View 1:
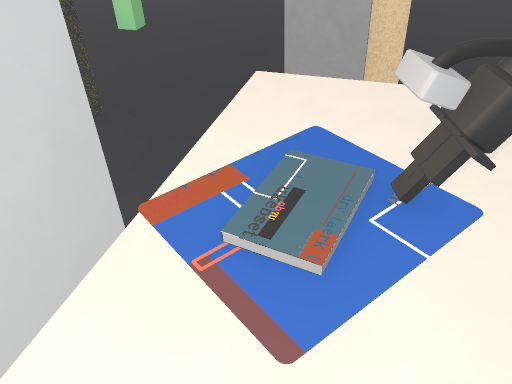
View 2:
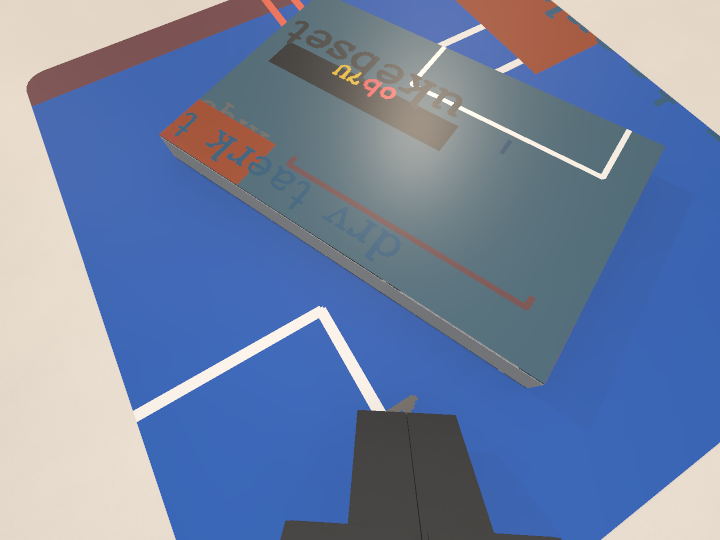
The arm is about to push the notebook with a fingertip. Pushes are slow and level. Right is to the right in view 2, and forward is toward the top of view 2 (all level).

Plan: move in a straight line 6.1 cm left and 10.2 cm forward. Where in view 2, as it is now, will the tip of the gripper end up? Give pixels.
(228, 132)

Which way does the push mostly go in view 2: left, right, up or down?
up

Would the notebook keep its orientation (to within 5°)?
No
